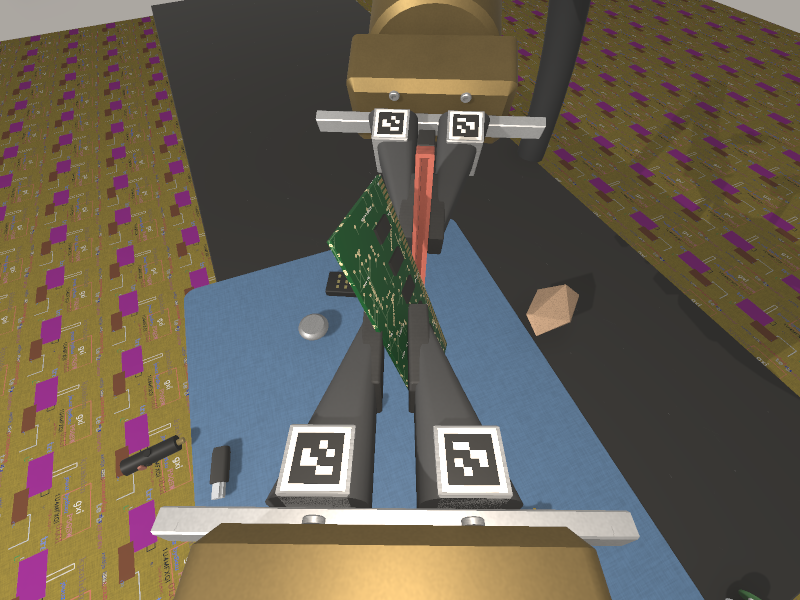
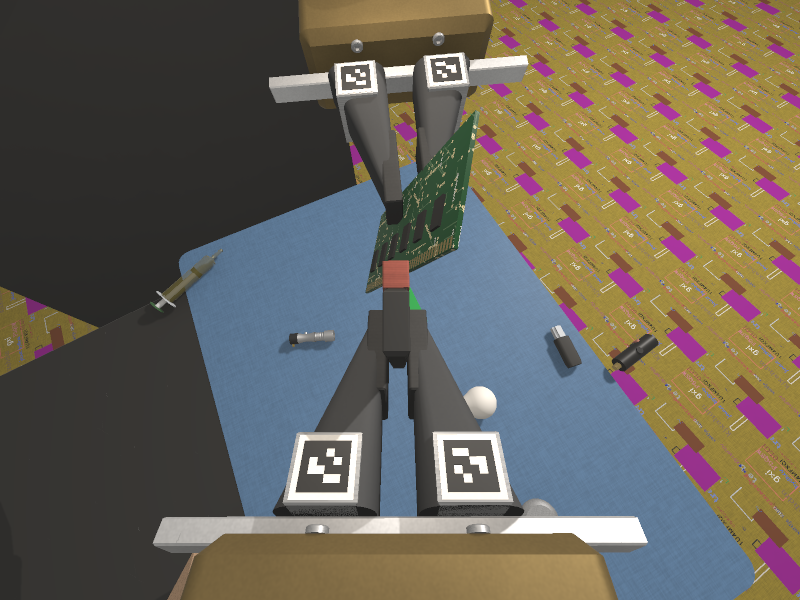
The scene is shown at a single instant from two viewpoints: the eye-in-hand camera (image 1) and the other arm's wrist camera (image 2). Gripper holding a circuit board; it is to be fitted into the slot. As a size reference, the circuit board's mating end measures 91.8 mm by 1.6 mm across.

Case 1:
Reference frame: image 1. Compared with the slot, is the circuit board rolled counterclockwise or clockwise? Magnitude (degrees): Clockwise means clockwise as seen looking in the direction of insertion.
21° counterclockwise

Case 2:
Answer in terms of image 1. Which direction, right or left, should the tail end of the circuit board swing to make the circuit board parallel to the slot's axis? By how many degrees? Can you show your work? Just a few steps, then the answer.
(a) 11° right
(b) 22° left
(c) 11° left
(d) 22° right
Leading end at (418, 273)
30 mm back along its center line: (399, 322)
If it were straight, that would be at (414, 326)
The difference has a component of 15.3 px left
At about 2.65 px/mm, that's 15.3 / 2.65 = 5.8 mm
Its tail end leans asin(5.8 / 30) = 11° that way, so its leading end points right
Answer: a

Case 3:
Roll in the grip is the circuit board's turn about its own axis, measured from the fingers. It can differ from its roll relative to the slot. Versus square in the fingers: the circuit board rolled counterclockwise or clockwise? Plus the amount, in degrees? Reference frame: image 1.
21° counterclockwise

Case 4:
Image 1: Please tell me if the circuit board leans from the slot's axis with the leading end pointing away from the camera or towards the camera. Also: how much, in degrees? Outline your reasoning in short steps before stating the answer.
If it were straight, the circuit board would be seen about 42° from end-on
It's seen about 41° from end-on
Its tail end leans 42 - 41 = 1° towards the camera, so its leading end points away from the camera
Answer: 1° away

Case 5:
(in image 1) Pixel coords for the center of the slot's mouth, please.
(419, 259)

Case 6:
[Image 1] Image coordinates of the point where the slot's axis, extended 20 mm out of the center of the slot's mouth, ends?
(416, 290)

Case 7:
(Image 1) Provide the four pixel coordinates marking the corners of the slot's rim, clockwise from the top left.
(421, 164), (427, 164), (417, 323), (413, 322)

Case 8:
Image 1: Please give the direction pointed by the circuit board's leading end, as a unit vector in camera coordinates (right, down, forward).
[0.28, -0.66, 0.69]

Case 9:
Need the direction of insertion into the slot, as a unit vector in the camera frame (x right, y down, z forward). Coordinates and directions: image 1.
[0.09, -0.71, 0.70]

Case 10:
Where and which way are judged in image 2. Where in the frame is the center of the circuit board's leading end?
(397, 278)

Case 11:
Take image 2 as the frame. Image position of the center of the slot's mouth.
(397, 301)

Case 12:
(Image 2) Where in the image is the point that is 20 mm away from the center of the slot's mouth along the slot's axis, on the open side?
(397, 253)

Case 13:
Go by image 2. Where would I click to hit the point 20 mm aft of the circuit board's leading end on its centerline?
(406, 231)

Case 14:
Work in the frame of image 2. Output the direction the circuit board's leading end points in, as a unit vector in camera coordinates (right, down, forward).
[-0.18, 0.96, -0.19]

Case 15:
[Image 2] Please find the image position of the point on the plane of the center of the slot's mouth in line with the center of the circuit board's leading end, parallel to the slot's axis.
(397, 301)

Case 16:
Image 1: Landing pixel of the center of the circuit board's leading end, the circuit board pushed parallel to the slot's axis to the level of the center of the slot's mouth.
(419, 259)
